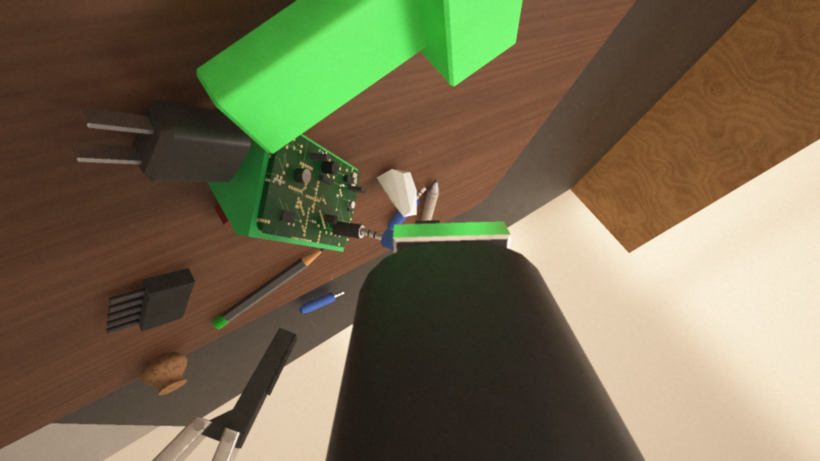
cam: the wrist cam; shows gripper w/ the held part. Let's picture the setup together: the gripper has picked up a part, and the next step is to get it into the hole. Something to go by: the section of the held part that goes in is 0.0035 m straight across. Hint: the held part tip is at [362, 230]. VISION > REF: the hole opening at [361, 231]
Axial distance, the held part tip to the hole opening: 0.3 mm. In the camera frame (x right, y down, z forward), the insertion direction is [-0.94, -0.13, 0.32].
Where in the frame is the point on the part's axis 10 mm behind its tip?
[378, 235]

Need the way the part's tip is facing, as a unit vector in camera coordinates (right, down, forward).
[-0.89, -0.26, 0.37]

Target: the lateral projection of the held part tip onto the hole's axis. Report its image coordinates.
[362, 231]

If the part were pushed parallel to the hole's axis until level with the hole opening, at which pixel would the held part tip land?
[361, 230]

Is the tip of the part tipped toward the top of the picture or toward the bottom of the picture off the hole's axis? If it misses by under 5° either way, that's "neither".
Up

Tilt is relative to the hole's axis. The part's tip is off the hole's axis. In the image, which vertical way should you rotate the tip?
Down

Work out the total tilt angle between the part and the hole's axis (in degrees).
9
